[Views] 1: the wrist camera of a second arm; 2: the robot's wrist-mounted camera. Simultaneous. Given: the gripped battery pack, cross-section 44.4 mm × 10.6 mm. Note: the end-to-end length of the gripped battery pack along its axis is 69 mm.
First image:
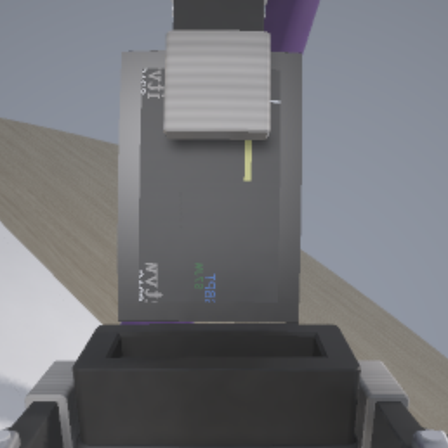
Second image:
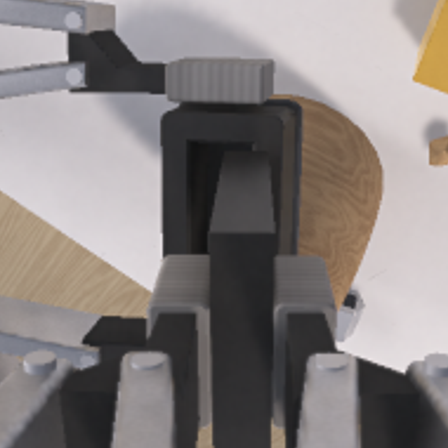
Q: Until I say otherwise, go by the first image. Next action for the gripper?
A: Swing the gripped battery pack's tail end 12 degrees toward the camera, pivoting on its tip. Move the gripped battery pack 2.1 mm right and 7.8 mm toward the camera. Then slide it straight in.

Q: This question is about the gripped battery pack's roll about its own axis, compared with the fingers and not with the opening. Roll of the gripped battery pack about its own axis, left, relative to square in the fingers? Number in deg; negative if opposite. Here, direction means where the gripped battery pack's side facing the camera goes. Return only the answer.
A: 0
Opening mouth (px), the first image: (216, 343)
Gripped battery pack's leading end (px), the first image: (208, 319)
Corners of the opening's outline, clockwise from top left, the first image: (120, 333), (314, 333), (324, 356), (109, 356)
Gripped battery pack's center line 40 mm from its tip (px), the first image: (210, 162)
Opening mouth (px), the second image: (219, 239)
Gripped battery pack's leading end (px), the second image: (245, 237)
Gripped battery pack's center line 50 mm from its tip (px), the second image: (243, 314)
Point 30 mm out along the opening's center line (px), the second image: (186, 276)
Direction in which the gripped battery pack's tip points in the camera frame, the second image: [-0.01, -0.38, 0.92]
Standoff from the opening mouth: 3.6 mm
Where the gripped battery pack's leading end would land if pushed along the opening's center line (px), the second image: (248, 233)
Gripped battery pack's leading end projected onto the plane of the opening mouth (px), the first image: (208, 333)
